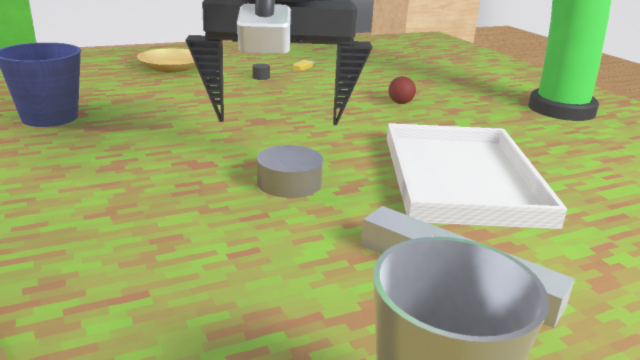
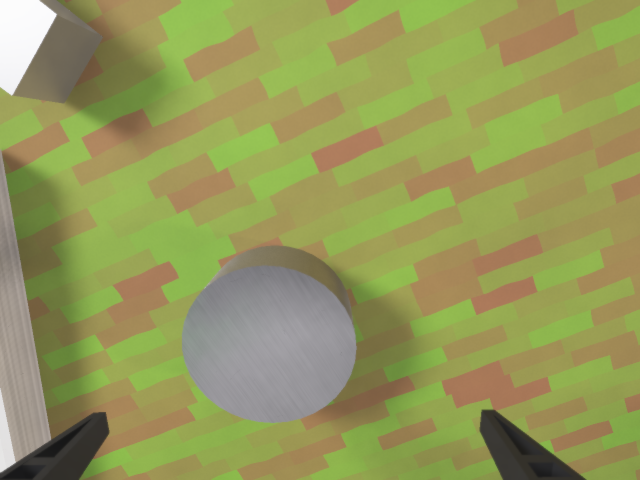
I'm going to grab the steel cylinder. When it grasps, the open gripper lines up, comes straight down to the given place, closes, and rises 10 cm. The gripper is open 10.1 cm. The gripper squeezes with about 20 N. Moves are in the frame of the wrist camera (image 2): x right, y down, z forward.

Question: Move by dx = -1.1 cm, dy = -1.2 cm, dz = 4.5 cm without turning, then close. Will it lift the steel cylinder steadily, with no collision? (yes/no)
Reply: yes

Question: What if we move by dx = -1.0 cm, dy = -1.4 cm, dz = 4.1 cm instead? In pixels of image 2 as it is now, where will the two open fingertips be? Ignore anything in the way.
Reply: [142, 332] and [406, 329]

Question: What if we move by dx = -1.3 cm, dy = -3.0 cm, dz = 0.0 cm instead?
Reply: [61, 313] and [433, 309]
